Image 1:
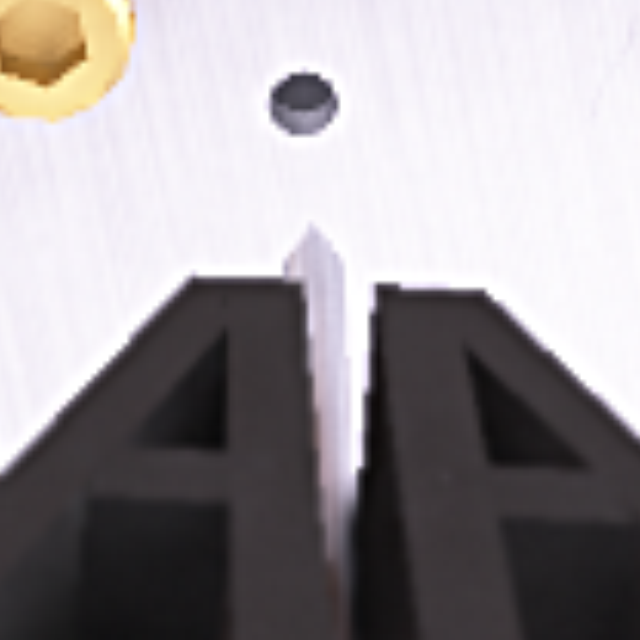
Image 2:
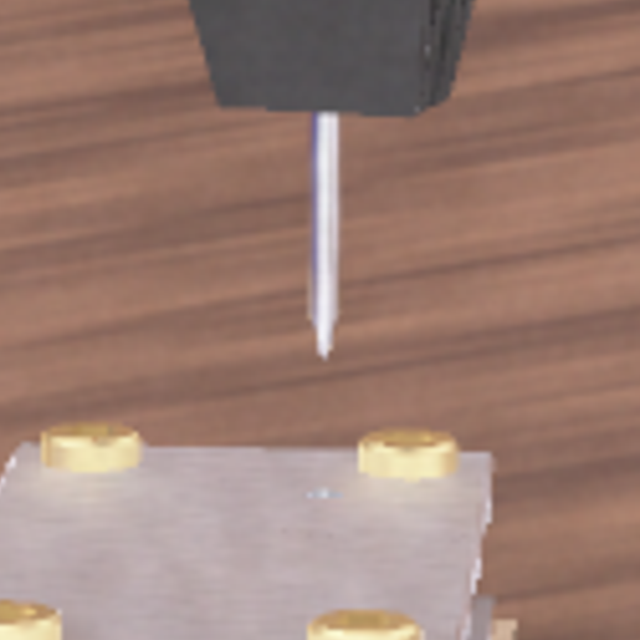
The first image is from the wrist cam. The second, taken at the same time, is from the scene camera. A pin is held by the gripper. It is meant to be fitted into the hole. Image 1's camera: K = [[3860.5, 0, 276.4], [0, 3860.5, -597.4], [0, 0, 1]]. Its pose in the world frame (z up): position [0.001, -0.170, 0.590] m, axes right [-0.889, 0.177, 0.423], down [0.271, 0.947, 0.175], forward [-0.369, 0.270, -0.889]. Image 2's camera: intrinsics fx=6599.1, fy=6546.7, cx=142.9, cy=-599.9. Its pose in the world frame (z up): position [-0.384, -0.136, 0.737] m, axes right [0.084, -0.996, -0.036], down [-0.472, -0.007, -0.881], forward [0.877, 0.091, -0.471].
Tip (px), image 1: [312, 226]
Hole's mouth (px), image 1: [303, 104]
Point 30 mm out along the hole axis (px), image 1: [318, 585]
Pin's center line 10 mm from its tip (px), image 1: [317, 384]
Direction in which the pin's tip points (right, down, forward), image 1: [-0.01, -0.28, 0.96]
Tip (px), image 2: [324, 356]
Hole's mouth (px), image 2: [324, 494]
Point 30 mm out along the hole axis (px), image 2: [326, 36]
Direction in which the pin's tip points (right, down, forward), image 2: [0.00, 1.00, 0.06]
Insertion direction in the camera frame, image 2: [0.00, 1.00, 0.06]
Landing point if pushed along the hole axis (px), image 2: [324, 495]
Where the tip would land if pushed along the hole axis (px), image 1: [307, 104]
